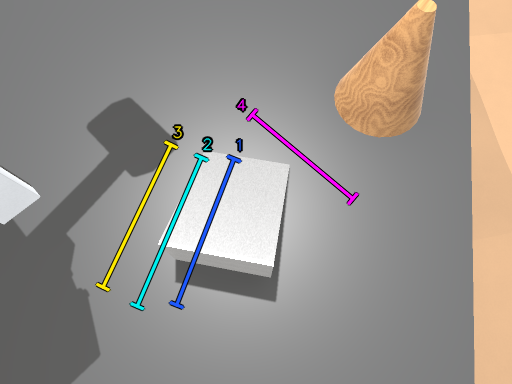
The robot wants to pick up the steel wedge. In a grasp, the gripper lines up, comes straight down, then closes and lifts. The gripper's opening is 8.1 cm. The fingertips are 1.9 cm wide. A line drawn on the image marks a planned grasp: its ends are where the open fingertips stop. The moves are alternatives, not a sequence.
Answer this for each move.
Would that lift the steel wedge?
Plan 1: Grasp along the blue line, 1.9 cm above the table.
No
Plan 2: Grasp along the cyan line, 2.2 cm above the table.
No
